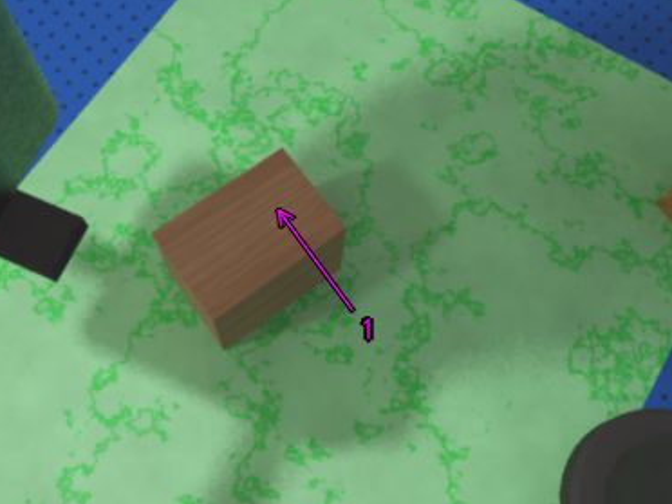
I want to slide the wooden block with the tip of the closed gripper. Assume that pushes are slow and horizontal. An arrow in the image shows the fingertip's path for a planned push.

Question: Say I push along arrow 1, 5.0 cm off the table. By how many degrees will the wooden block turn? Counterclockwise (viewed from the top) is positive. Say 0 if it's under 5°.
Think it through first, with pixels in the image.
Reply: The push goes from [352, 310] to [278, 210].
In the image, it goes mostly up.
The center of mass is at [252, 252]. Projected to the push's height, it's at [250, 238].
The push's line passes right of the center of mass.
Pushing up, right of the center of mass, turns it counterclockwise.
Answer: 48
